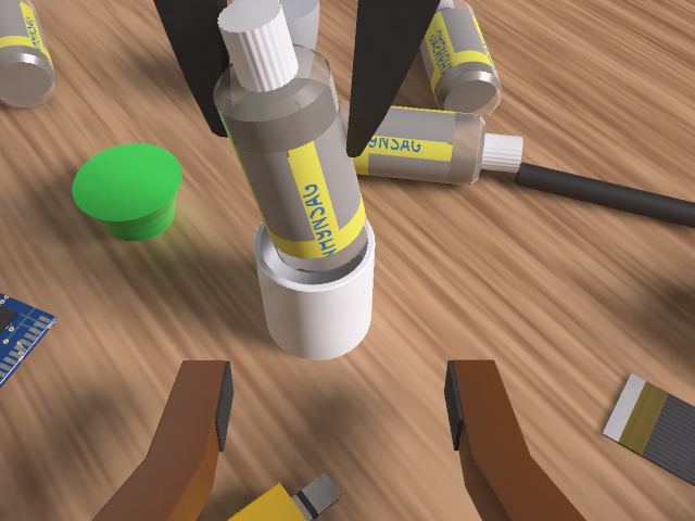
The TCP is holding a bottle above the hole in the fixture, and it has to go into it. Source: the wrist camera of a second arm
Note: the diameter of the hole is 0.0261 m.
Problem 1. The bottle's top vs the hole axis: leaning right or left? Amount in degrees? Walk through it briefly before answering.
Leading end at (323, 240)
50 mm back along its center line: (264, 59)
If it were straight, that would be at (315, 62)
The difference has a component of 50.9 px left
At about 5.65 px/mm, that's 50.9 / 5.65 = 9.0 mm
Its top leans asin(9.0 / 50) = 10° that way, so its leading end points right
Answer: Left, 10°
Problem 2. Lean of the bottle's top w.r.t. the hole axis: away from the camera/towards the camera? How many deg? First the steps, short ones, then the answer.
If it were straight, the bottle would be seen about 39° from end-on
It's seen about 43° from end-on
Its top leans 43 - 39 = 4° away from the camera, so its leading end points towards the camera
Answer: Away, 4°
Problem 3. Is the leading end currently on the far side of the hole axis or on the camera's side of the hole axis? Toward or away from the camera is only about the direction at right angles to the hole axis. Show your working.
Leading end at (323, 240), hole at (314, 240)
Gap along the axis ≈ 3.4 mm
Pushed straight in, it lands at (323, 249)
Its miss has a component of 9.3 px towards the camera
Scale that way ≈ 3.25 px/mm
Offset = 9.3 / 3.25 = 2.9 mm
Answer: Camera's side
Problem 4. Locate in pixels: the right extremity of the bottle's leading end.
(361, 233)
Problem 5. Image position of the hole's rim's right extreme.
(367, 237)
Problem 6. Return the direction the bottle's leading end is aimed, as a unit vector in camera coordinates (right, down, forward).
[0.18, 0.62, 0.76]
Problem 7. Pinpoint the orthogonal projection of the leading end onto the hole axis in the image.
(313, 231)
